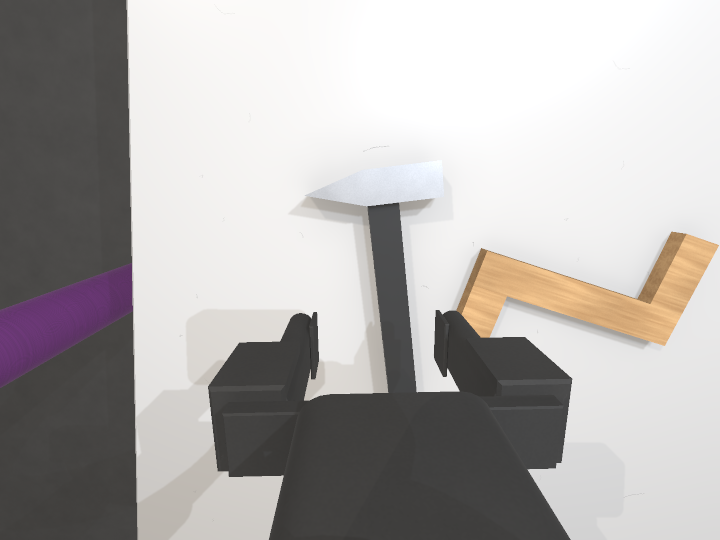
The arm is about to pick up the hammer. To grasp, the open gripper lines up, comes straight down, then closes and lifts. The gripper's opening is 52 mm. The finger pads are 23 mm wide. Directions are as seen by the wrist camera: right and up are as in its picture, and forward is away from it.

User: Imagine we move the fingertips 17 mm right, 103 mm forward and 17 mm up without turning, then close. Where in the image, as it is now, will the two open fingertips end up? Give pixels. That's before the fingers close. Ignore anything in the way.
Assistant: [358, 287] and [429, 286]

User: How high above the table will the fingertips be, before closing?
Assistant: 8 mm

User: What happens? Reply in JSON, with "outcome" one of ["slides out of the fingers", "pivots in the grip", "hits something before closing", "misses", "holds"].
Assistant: {"outcome": "holds"}
